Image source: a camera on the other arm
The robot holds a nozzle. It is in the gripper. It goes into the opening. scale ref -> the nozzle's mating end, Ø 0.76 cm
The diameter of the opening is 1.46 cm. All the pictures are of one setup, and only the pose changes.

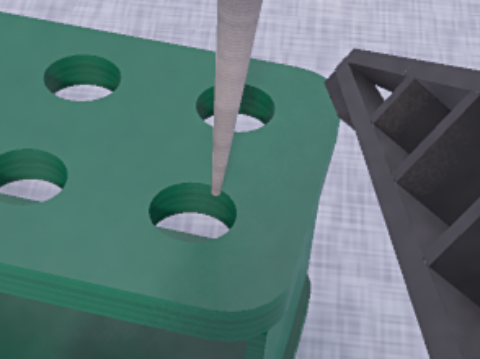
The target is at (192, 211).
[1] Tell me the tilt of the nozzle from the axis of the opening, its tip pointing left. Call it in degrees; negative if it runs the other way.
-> 2
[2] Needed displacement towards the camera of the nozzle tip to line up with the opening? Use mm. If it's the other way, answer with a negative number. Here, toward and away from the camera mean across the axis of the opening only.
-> 2
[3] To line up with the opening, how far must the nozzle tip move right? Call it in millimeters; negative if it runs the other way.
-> -4
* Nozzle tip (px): (215, 192)
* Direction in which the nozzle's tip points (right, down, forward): [-0.07, 0.59, 0.81]

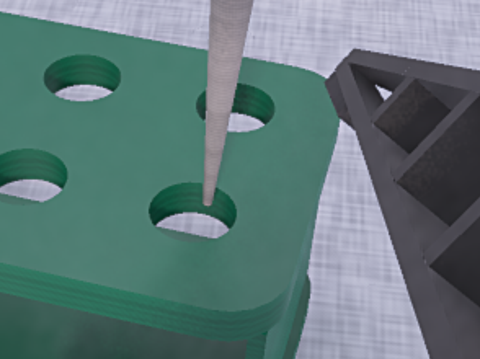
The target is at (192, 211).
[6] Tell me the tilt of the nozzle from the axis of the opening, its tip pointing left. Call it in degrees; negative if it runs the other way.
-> 3
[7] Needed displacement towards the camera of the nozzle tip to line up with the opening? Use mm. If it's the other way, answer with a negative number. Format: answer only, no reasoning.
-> 2
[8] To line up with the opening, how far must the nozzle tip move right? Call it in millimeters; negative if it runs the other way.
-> -2
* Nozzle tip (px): (207, 202)
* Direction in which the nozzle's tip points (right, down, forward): [-0.08, 0.66, 0.75]

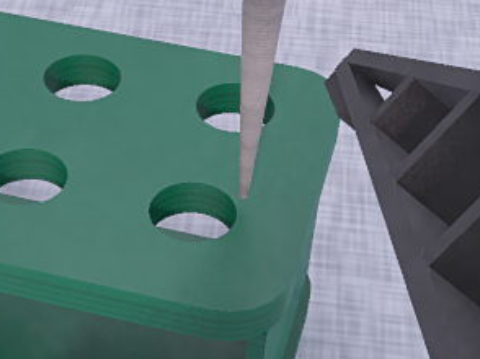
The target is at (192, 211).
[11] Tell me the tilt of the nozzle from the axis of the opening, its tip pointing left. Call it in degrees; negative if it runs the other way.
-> 0
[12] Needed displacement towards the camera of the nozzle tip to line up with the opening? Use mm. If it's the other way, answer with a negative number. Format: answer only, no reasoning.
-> 2
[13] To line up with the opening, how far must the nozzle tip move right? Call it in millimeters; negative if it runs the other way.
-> -8
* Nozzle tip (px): (243, 195)
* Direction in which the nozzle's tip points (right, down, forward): [-0.04, 0.63, 0.78]

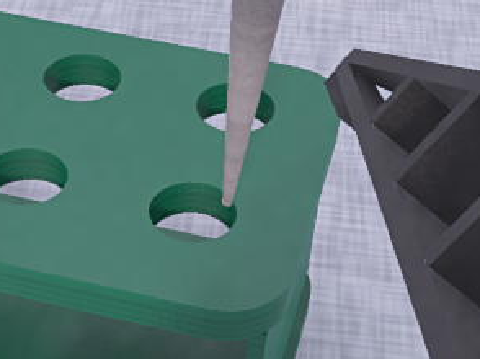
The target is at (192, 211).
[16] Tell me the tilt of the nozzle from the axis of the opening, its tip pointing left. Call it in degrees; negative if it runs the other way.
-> 2
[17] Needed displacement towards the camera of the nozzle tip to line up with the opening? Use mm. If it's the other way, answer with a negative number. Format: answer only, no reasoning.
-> -9
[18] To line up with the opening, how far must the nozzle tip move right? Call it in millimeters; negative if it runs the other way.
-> -5
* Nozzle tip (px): (227, 202)
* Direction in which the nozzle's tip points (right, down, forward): [-0.06, 0.51, 0.86]

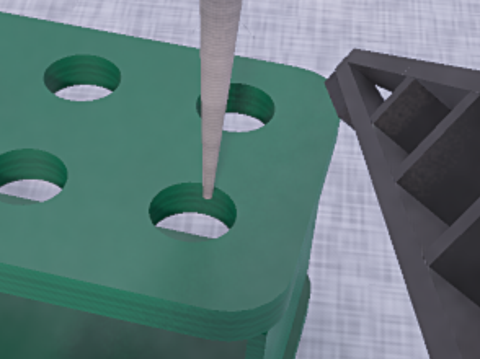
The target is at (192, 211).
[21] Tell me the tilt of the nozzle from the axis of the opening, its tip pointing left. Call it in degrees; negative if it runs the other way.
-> 0
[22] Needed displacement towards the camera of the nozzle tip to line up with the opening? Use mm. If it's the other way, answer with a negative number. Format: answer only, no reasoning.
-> 2
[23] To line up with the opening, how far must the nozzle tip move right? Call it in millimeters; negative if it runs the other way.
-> -2
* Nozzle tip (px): (207, 195)
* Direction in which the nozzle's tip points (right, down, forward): [-0.04, 0.64, 0.77]

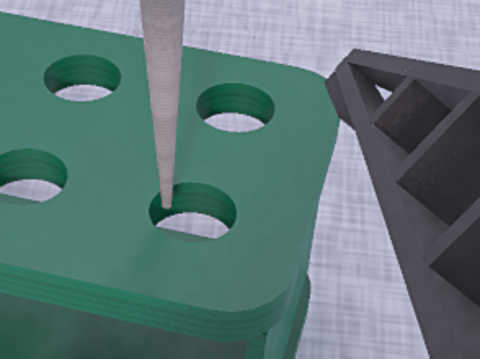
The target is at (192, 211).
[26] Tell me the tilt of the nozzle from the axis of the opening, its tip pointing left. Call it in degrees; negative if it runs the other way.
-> -2
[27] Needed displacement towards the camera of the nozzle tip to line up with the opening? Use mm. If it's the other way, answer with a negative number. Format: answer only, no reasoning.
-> -1
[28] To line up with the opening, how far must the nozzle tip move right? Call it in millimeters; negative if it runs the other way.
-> 4
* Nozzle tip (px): (166, 205)
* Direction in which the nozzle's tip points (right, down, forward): [0.00, 0.62, 0.78]

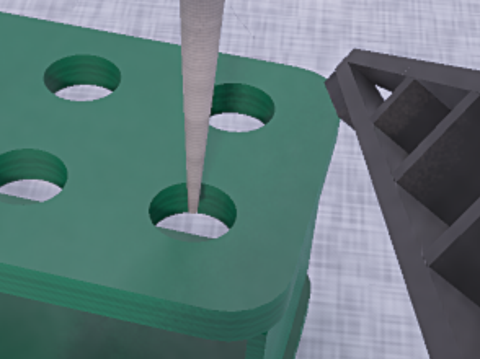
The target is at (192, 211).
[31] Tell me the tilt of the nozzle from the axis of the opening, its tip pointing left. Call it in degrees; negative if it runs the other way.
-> 0
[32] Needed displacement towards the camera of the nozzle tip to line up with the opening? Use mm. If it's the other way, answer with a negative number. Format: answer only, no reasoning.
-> 0
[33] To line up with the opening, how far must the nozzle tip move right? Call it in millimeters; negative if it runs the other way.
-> 0
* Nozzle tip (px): (192, 210)
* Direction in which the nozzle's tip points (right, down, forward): [-0.03, 0.66, 0.75]

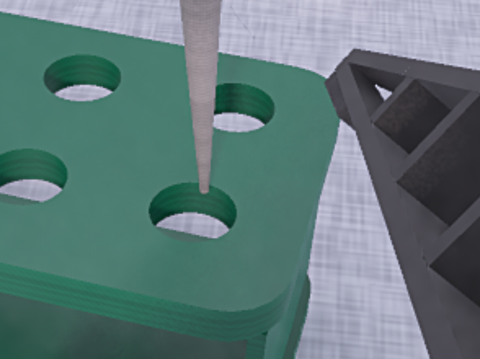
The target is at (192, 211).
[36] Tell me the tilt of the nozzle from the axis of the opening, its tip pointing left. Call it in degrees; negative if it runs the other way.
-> -3
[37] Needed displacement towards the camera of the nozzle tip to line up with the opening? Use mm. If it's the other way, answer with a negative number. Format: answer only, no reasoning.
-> 4
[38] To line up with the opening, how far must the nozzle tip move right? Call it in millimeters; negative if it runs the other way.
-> -2
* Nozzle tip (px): (204, 190)
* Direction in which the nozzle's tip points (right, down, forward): [0.02, 0.64, 0.77]
